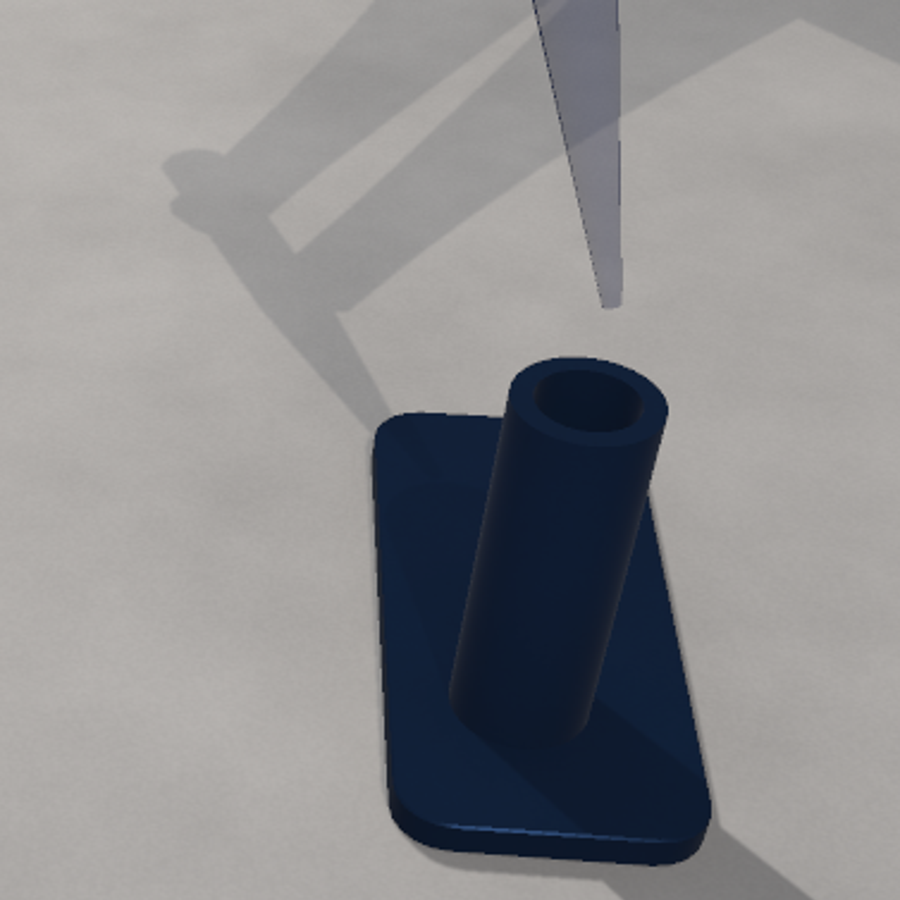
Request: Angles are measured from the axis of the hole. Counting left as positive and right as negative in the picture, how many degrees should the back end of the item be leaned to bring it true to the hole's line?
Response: -18°
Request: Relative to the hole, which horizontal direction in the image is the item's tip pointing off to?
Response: Right
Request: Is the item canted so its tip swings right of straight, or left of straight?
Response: Right
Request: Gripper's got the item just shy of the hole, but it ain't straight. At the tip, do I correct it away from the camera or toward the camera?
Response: Away
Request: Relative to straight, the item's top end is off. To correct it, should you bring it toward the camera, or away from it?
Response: toward
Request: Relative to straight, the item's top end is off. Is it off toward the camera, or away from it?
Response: away
